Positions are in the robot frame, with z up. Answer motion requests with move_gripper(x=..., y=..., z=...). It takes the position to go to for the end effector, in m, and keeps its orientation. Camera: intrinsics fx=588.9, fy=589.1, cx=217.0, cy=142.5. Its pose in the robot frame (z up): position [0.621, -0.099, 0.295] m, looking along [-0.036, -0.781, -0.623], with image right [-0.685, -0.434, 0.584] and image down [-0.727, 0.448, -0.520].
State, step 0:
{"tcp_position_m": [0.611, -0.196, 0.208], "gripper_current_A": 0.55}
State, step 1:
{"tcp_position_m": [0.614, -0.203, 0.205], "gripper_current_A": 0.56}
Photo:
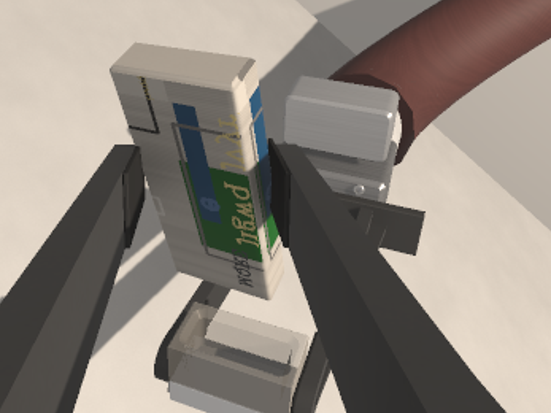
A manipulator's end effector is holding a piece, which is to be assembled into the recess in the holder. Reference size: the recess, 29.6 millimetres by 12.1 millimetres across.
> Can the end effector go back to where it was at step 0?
move_gripper(x=0.611, y=-0.196, z=0.208)
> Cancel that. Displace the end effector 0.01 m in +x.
move_gripper(x=0.624, y=-0.203, z=0.205)
